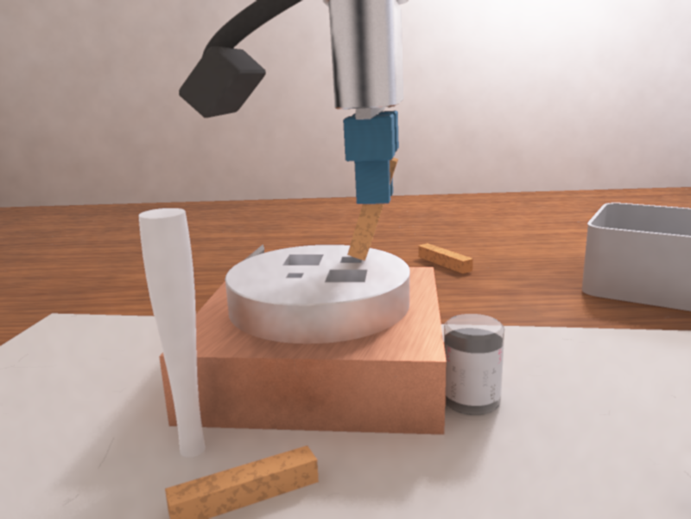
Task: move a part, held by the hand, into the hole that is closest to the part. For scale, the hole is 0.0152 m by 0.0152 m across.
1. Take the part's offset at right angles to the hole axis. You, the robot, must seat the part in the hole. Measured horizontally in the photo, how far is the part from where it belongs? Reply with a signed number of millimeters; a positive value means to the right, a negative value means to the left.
+4 mm
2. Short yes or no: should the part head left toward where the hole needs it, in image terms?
Yes
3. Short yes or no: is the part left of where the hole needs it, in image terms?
No
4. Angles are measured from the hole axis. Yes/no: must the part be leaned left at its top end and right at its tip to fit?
yes
